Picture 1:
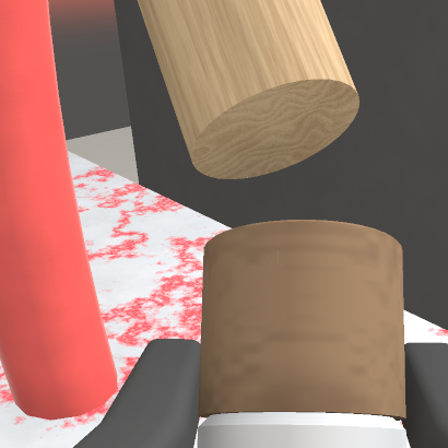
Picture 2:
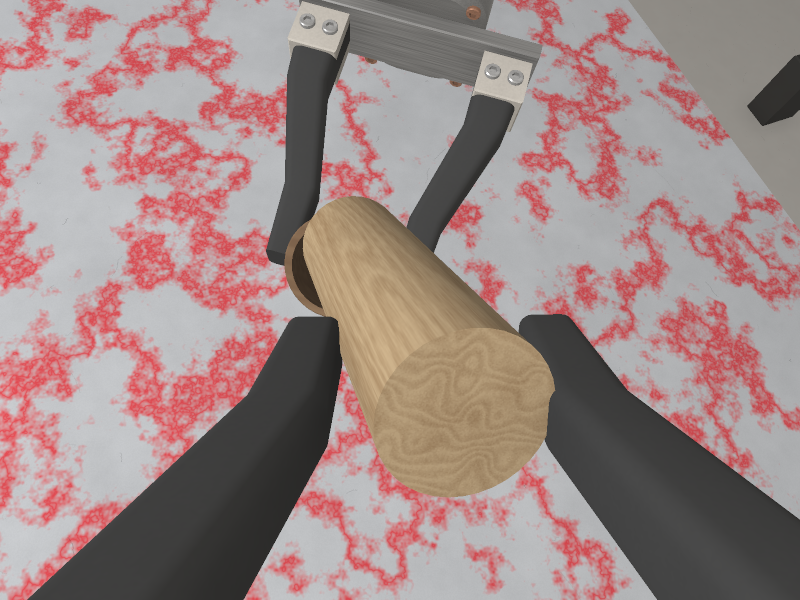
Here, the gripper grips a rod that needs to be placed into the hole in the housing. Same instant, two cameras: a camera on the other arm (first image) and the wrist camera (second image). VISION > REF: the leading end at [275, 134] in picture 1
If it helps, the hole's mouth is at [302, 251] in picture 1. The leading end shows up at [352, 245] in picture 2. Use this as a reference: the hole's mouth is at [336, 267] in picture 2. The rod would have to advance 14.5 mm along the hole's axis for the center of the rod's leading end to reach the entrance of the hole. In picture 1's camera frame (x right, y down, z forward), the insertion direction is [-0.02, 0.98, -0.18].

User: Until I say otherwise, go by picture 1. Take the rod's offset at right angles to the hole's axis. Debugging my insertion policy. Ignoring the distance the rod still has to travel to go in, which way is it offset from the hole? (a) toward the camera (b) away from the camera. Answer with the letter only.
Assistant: a
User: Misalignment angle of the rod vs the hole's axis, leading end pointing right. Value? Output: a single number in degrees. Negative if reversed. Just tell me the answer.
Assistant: 20
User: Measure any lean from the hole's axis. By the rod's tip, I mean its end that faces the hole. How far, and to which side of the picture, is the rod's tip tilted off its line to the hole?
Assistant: 20° to the right
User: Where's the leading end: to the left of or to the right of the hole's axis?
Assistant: left
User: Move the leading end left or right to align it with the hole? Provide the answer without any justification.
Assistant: right
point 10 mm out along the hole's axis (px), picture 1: [302, 190]
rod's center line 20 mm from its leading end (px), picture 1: [232, 18]
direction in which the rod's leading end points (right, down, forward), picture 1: [0.32, 0.93, -0.20]
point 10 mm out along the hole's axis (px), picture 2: [330, 274]
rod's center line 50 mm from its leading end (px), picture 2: [399, 315]
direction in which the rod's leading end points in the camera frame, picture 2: [-0.23, -0.34, 0.91]
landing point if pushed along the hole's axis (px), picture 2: [360, 237]
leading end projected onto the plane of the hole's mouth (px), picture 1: [274, 230]
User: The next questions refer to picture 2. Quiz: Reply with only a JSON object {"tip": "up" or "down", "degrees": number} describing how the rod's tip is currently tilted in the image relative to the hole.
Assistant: {"tip": "up", "degrees": 6}
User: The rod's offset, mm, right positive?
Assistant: 7 mm
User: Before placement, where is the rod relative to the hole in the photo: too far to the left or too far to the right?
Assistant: It's too far to the right.
